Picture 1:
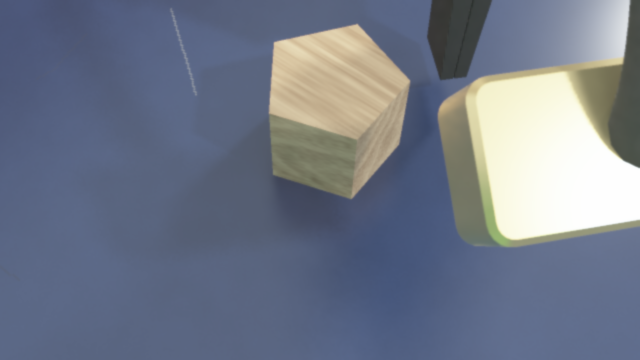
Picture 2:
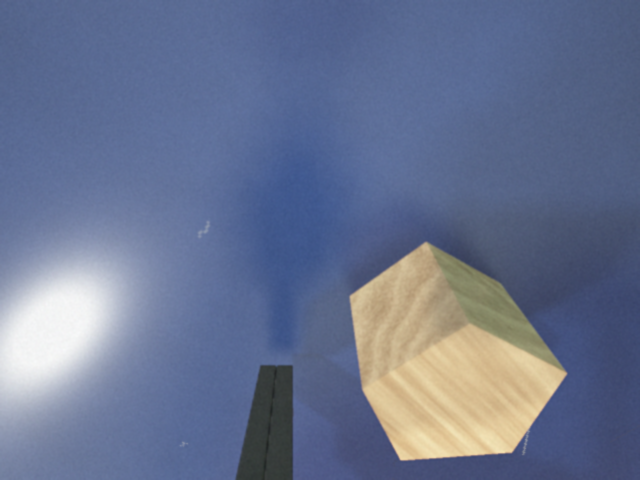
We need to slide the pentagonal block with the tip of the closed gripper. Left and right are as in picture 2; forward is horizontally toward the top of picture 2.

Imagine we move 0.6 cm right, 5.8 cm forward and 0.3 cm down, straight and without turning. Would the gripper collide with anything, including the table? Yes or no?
No

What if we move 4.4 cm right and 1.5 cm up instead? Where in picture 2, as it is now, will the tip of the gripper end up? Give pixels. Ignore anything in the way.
[420, 427]

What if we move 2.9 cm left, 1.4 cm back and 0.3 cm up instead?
[193, 427]

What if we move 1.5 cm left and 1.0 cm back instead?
[235, 409]

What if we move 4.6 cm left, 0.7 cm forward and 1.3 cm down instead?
[148, 346]
